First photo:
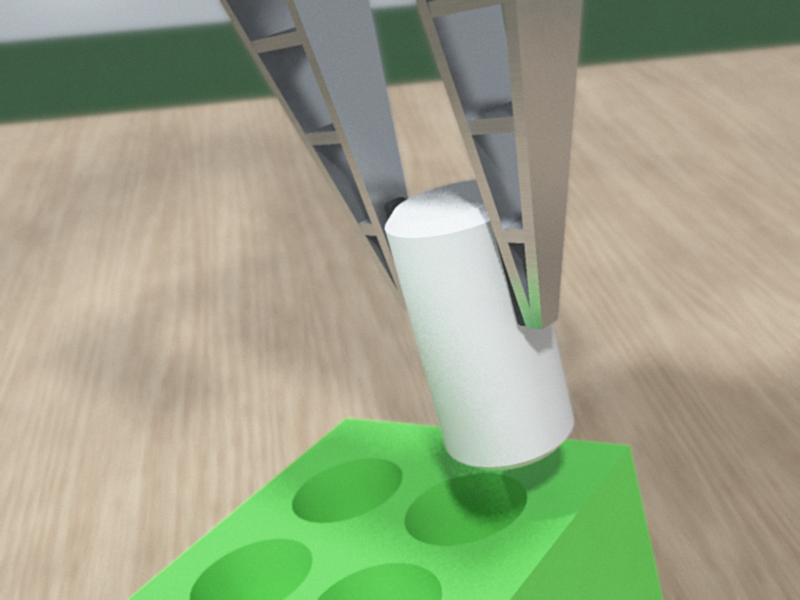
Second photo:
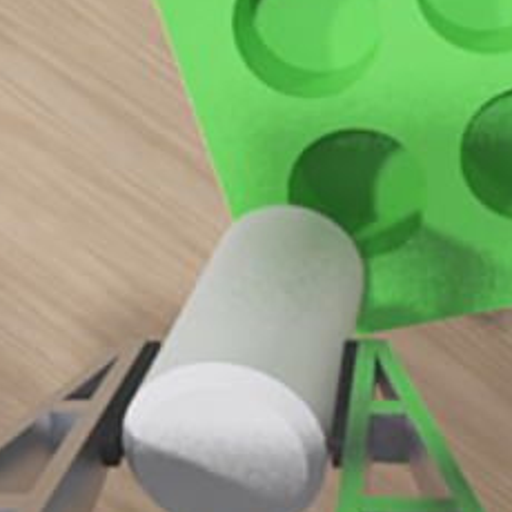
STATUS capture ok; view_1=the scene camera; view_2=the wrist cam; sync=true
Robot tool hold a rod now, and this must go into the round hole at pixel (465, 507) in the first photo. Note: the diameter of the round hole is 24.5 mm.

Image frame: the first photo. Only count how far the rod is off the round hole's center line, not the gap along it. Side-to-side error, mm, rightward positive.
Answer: 11.8 mm
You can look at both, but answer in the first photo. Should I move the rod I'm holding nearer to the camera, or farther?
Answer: I should move it farther.
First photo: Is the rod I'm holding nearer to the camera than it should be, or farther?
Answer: It's nearer than it should be.
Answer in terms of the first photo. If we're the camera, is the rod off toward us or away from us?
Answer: toward us
